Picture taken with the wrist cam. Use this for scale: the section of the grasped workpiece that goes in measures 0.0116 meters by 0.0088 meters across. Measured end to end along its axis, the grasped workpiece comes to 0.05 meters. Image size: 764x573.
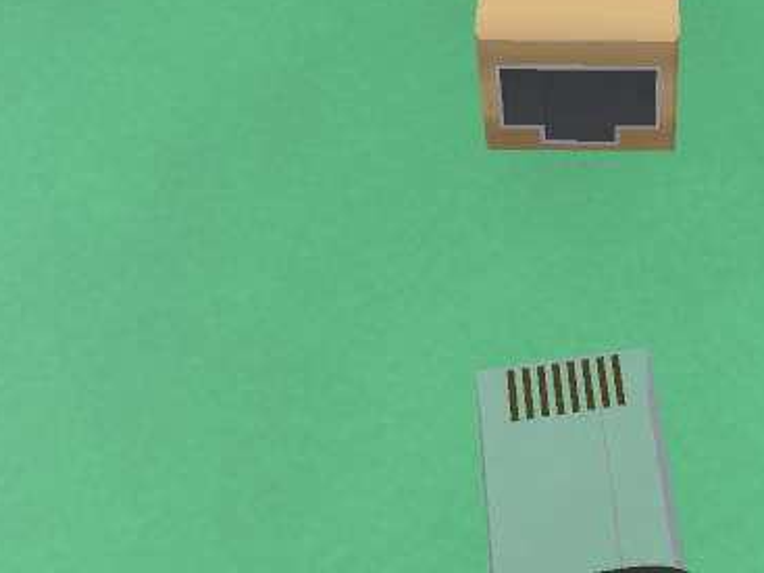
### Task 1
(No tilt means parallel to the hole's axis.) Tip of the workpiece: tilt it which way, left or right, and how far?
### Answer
9° to the right
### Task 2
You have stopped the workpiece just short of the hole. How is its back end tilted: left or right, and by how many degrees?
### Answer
Right, 9°
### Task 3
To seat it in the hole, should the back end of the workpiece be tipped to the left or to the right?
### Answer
left
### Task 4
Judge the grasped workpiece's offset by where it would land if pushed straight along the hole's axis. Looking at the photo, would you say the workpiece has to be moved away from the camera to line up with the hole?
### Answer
Yes
